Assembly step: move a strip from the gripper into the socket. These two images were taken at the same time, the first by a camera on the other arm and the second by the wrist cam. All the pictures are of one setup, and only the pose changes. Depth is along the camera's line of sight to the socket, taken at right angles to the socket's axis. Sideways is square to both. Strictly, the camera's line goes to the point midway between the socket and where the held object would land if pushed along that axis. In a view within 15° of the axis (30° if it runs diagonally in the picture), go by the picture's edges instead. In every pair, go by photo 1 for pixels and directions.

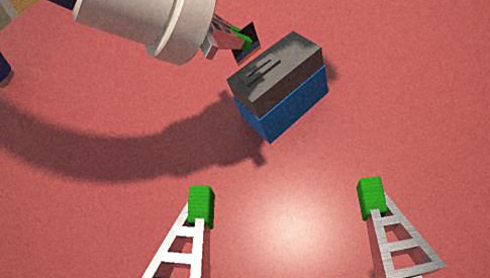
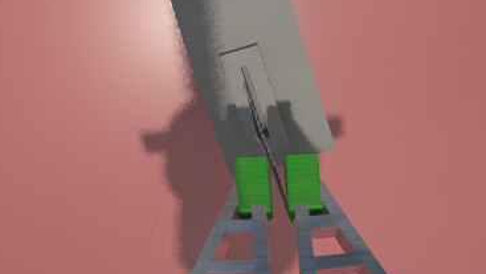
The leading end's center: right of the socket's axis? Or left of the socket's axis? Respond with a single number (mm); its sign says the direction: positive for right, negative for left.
-4.9
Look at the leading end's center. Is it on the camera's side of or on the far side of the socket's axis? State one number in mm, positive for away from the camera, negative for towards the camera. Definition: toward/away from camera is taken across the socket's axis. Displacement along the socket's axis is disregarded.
-2.2
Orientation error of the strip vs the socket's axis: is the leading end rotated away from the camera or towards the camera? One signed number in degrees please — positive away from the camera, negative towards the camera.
+4
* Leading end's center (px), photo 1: (249, 56)

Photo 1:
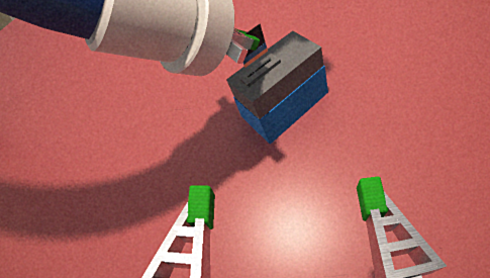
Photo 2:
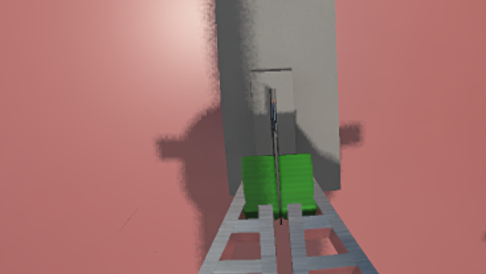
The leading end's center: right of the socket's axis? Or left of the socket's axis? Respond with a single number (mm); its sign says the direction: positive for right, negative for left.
0.0
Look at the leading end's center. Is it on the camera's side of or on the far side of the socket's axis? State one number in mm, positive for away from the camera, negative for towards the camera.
0.0
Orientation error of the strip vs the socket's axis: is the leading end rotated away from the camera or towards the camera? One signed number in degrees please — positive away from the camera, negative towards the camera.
0
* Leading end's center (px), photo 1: (256, 59)

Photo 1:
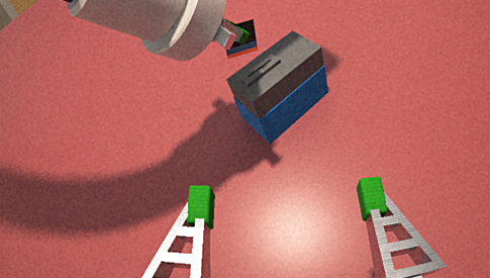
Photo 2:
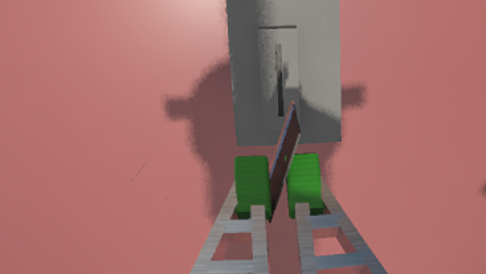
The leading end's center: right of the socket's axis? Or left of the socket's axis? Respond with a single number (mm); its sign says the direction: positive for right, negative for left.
-9.7
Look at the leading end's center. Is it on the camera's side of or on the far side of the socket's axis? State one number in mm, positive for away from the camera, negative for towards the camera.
-4.0
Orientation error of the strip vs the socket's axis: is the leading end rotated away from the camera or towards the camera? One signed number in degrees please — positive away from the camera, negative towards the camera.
-1
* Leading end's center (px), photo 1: (243, 54)

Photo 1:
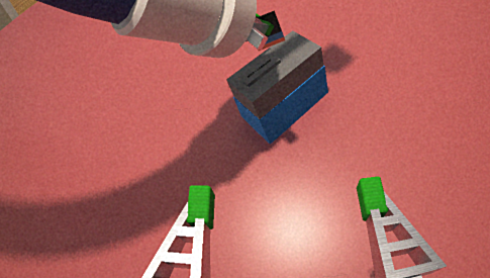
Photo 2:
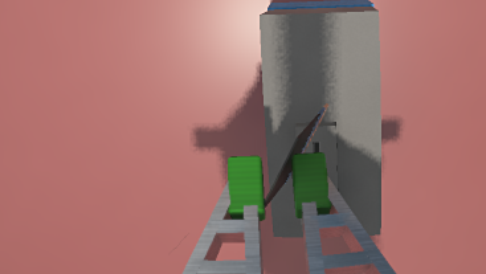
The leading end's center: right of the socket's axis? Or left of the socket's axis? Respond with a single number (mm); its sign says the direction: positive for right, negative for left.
+16.8
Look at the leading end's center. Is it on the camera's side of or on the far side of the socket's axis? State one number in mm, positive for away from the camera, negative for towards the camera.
+10.6
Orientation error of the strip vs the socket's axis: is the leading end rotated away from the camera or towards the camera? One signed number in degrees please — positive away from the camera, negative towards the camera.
-11
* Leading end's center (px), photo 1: (271, 45)

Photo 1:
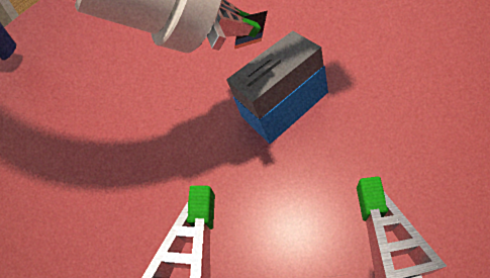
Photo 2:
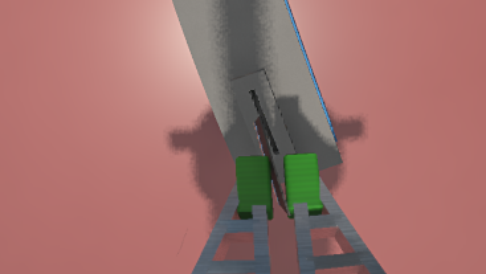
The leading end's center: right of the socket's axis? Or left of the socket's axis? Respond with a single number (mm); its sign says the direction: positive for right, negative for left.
-3.0
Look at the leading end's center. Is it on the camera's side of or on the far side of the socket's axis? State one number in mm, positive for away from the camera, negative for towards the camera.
-1.6
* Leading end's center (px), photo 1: (248, 44)

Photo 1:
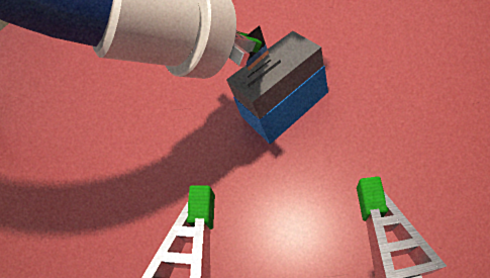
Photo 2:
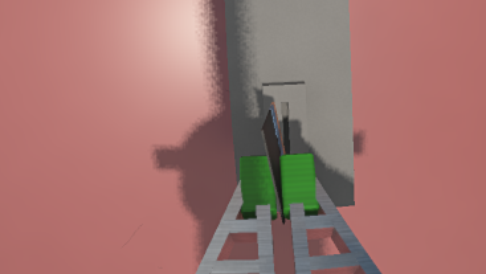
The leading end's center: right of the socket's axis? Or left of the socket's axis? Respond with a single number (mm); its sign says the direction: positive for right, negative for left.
+1.3
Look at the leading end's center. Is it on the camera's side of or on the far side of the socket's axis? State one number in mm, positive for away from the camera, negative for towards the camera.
+2.7
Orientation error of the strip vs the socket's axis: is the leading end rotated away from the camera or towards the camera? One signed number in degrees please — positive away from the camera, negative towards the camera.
-6
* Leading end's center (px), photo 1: (258, 61)
